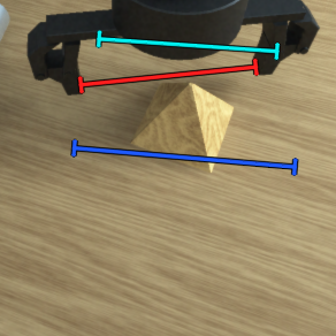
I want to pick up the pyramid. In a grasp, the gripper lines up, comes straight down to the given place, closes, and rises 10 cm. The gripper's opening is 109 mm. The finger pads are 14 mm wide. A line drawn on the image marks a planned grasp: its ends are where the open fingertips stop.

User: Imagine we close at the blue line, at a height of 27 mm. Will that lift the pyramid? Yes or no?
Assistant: No
